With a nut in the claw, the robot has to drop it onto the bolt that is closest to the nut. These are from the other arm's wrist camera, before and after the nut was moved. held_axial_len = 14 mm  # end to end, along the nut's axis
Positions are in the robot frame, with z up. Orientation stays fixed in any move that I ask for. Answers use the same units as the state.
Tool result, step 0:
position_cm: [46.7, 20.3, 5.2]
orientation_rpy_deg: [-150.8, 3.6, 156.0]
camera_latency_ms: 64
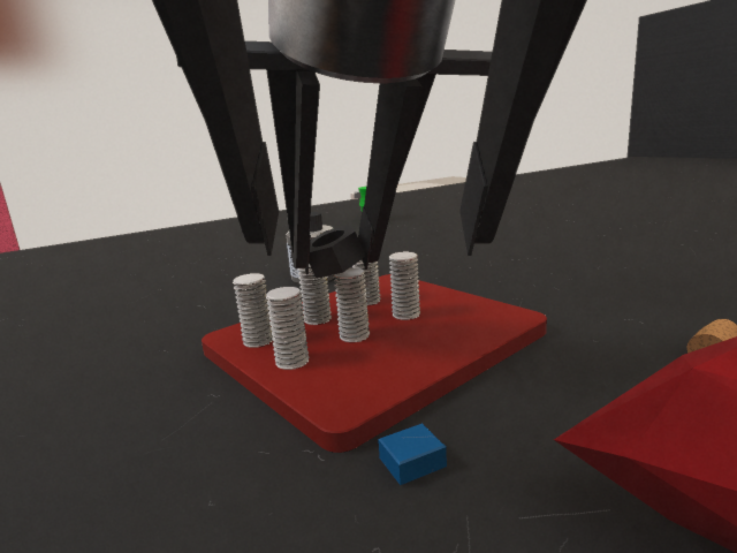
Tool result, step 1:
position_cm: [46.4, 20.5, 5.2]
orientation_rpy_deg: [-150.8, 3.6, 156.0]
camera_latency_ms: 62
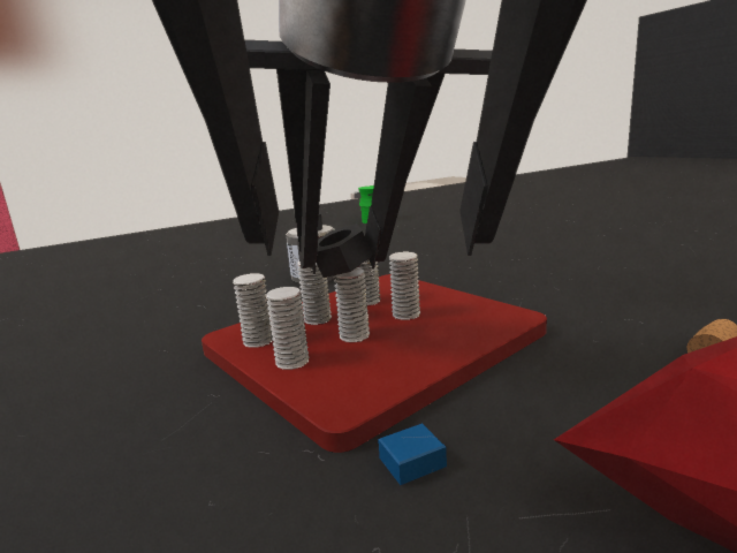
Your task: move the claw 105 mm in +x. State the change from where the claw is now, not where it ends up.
[10.5, 0.0, 0.0]
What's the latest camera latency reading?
62 ms
